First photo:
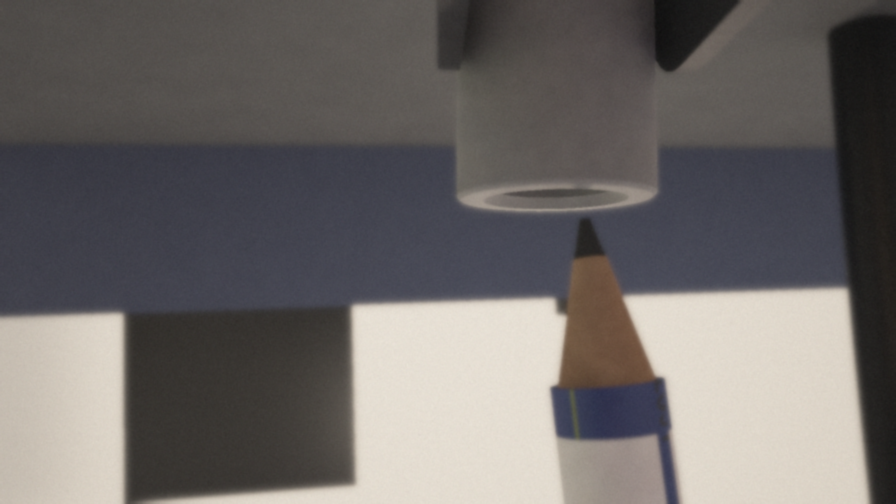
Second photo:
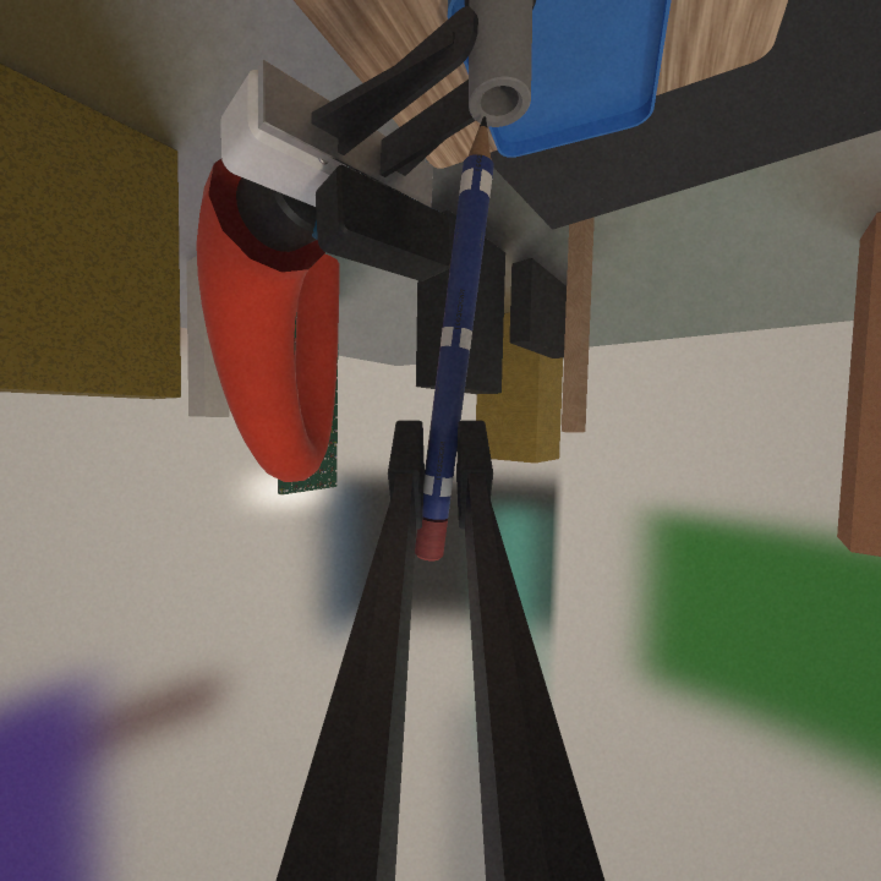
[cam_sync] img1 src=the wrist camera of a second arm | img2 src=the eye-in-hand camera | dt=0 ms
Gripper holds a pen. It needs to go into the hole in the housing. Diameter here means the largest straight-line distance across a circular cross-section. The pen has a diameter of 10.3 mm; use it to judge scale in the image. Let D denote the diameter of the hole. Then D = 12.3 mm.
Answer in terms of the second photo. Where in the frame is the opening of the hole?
[499, 105]
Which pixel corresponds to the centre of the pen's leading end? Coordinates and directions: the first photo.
[584, 218]
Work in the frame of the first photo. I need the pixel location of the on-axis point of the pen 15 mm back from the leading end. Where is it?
[605, 380]
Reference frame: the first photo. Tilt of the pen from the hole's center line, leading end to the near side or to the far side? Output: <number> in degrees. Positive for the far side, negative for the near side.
3
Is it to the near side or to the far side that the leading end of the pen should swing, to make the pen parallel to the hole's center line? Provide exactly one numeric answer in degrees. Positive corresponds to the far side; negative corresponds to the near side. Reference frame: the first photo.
-3
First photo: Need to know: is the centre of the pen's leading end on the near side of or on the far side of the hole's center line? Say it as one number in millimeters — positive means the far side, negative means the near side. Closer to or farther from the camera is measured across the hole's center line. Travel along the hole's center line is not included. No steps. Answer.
-4
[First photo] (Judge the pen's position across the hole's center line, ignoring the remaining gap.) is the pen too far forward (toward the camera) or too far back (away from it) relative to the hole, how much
too far forward, 4 mm
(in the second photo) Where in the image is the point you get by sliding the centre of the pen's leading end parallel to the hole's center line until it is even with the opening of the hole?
[484, 109]
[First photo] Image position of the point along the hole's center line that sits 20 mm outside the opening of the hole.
[556, 399]
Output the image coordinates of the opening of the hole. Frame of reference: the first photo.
[554, 200]
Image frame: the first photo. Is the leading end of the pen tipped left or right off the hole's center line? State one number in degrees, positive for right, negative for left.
-6
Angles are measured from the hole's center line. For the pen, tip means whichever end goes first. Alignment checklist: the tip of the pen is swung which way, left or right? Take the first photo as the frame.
left
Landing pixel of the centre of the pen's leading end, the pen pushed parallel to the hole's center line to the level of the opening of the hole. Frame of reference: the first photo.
[584, 193]
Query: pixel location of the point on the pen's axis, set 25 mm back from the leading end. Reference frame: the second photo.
[474, 195]
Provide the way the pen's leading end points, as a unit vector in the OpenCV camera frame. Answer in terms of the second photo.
[0.13, -0.99, -0.06]
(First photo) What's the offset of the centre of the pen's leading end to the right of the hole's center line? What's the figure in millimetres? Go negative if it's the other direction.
3
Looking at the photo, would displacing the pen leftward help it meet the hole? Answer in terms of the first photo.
Yes
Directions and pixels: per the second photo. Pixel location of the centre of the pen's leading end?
[484, 117]
